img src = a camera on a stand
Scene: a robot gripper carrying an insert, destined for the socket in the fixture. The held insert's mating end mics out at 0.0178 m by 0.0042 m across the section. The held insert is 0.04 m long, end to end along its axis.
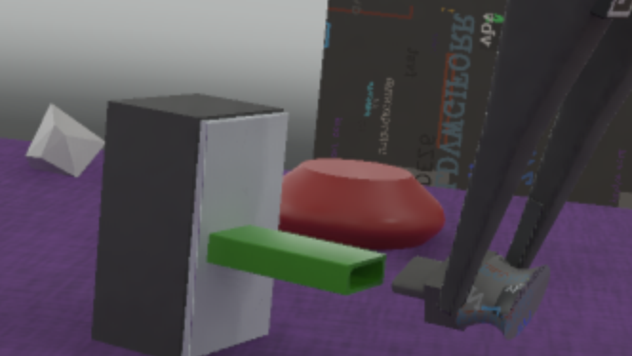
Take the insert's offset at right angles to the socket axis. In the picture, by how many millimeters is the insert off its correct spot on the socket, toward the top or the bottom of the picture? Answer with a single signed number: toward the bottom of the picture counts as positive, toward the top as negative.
-2.8 mm
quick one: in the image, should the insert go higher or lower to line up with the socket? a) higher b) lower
b
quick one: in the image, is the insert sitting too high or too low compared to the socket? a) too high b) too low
a
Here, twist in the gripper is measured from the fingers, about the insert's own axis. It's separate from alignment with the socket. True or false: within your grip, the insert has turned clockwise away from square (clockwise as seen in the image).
False
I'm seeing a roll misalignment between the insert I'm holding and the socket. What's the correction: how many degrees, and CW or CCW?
19° CW
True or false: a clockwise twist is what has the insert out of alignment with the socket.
False
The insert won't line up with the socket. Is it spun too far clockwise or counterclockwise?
It's spun 19° too far counterclockwise.
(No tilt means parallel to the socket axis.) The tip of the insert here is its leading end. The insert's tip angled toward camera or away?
toward
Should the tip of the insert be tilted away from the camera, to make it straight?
Yes
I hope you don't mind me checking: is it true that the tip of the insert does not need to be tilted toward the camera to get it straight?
Yes
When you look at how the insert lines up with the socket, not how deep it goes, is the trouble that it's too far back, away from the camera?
Yes
